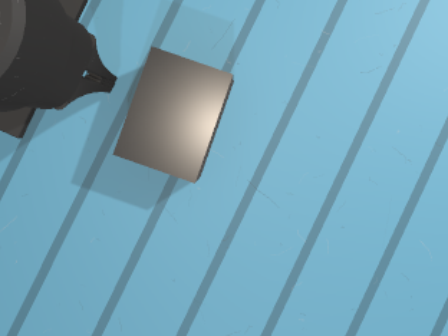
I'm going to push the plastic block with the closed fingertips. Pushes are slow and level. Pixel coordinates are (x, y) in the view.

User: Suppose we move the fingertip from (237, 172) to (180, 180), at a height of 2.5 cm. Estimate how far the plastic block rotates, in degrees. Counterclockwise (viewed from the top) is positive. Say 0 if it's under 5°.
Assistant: -19
